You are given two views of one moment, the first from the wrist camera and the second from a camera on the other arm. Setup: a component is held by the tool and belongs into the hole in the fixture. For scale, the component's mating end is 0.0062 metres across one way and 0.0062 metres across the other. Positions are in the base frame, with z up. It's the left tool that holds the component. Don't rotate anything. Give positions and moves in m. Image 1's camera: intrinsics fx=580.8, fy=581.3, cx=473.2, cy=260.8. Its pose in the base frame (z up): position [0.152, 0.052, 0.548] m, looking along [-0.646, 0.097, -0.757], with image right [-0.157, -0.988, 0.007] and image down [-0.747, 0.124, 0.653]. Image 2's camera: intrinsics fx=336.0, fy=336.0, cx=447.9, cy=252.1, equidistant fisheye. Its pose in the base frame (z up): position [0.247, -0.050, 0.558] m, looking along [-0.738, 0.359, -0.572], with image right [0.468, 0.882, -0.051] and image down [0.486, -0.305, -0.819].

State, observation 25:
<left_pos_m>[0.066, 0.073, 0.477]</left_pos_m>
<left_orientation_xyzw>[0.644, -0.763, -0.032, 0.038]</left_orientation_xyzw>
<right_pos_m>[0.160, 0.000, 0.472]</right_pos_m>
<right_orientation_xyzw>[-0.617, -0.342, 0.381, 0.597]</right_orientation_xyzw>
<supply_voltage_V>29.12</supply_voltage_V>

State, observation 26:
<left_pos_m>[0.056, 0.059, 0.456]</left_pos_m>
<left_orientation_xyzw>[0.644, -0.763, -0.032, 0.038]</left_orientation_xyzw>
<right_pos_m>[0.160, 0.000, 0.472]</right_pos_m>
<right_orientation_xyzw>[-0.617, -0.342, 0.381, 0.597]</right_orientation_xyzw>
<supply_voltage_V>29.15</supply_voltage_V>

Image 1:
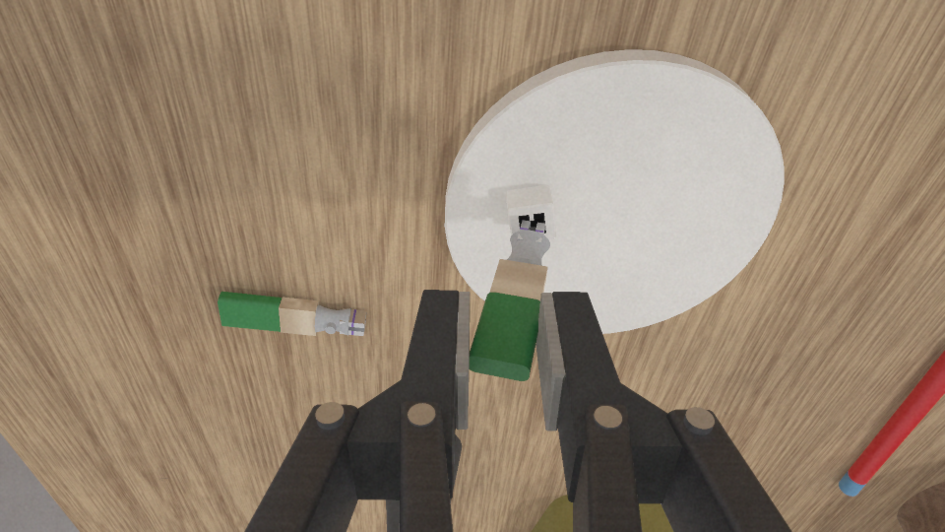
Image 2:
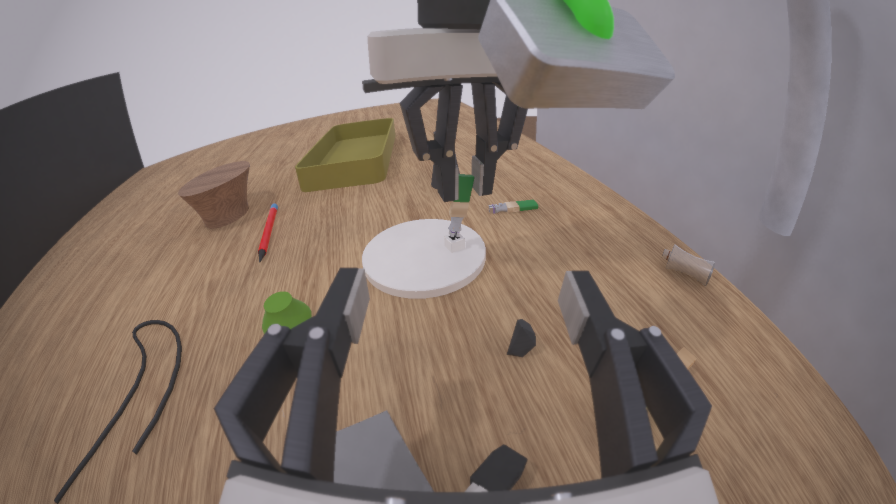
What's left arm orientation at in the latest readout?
[0.644, -0.763, -0.032, 0.038]

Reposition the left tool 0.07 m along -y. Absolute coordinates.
[0.056, -0.011, 0.456]
